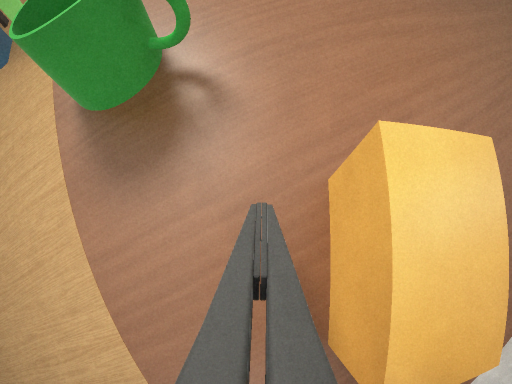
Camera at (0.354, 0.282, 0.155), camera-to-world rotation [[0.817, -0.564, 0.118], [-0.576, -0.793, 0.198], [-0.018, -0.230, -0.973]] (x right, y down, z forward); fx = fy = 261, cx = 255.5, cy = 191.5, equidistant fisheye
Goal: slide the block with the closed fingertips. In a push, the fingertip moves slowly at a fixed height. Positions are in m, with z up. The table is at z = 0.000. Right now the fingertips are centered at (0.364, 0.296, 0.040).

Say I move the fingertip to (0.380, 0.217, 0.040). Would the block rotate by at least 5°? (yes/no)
yes
